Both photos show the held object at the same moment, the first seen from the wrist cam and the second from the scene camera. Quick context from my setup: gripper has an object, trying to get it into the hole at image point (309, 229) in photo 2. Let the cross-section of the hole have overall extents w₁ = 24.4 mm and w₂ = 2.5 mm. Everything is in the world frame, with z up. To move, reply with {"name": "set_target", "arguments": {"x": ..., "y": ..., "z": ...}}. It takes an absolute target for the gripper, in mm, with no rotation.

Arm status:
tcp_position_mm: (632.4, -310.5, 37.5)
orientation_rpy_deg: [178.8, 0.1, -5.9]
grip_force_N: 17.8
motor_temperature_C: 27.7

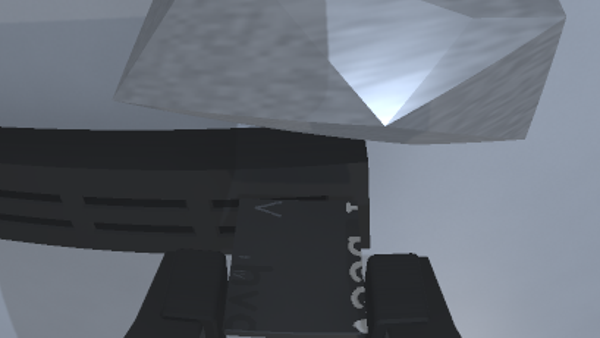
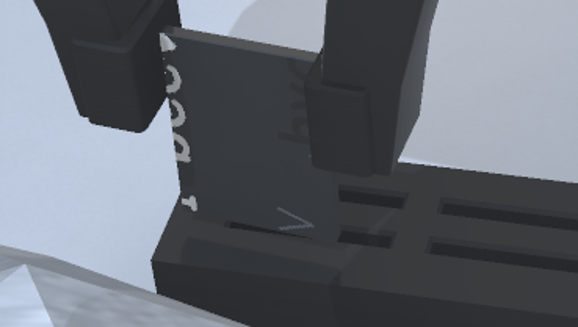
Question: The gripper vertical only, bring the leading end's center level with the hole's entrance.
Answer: {"name": "set_target", "arguments": {"x": 632.4, "y": -310.5, "z": 35.2}}

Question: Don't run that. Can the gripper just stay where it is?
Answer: {"name": "set_target", "arguments": {"x": 632.4, "y": -310.5, "z": 37.5}}
